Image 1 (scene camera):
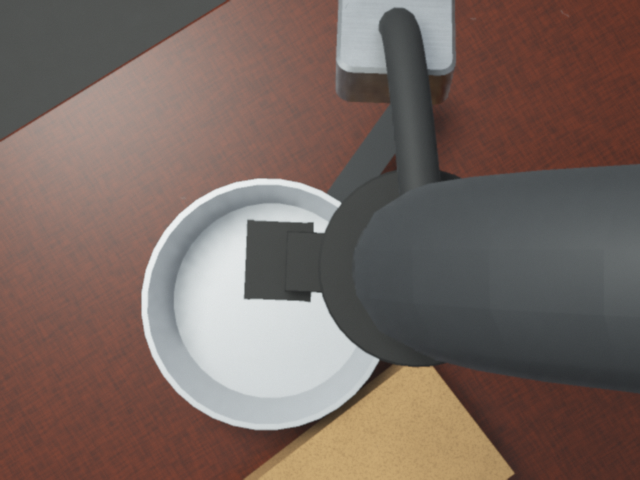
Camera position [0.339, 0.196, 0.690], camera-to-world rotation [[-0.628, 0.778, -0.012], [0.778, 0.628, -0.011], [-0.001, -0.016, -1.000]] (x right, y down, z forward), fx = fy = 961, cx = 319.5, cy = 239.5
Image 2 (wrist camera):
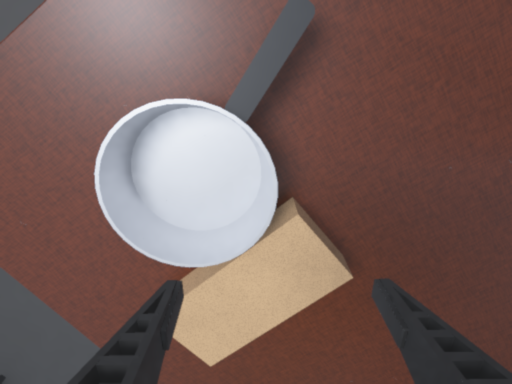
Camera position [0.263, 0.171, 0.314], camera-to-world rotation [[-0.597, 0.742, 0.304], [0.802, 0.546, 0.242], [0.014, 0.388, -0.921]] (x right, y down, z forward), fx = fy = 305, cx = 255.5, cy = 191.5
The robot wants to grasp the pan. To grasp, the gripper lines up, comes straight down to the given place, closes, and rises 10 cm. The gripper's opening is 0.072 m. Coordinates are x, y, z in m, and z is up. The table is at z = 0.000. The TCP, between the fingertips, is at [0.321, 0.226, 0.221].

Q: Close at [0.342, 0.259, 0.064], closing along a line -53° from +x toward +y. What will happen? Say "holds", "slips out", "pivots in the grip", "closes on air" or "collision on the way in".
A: closes on air
